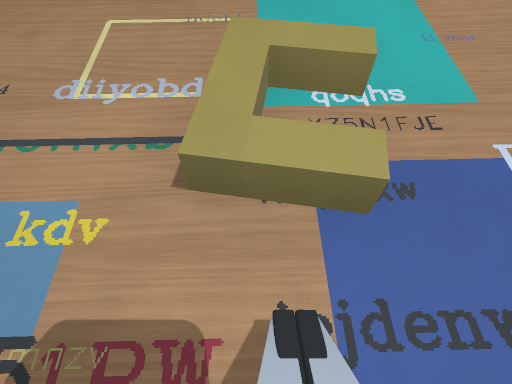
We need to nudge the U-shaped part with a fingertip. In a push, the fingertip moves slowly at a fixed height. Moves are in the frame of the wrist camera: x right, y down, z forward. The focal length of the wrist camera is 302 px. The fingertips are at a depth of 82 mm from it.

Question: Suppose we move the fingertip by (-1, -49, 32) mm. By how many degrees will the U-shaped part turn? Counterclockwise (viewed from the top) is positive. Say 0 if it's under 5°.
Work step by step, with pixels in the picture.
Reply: The push goes from (293, 321) to (280, 156).
In the picture, it goes mostly up.
The center of mass is at (277, 100).
The push's line passes through the center of mass.
Pushing up, through the center of mass, slides it with almost no turn.
Answer: 0
